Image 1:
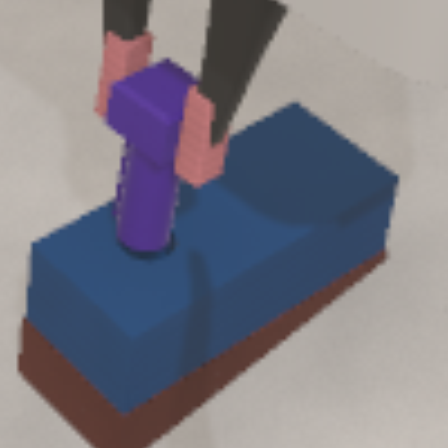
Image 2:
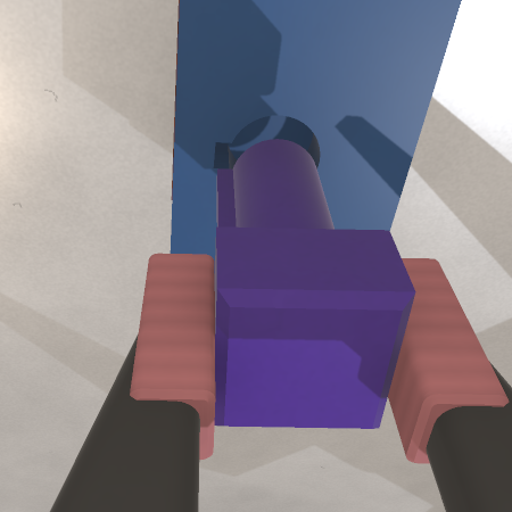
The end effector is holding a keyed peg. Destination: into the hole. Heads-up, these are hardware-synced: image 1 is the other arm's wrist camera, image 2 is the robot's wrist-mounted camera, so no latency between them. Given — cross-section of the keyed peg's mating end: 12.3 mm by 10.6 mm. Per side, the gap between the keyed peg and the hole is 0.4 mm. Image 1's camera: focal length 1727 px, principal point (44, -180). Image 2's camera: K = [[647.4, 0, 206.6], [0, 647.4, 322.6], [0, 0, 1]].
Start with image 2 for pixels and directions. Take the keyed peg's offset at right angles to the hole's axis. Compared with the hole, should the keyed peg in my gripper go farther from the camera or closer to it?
It should go closer to the camera.
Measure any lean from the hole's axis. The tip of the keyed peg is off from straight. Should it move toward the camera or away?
toward
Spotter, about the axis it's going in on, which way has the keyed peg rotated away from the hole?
Counterclockwise
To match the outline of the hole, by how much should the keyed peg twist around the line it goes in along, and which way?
Clockwise, 3°.
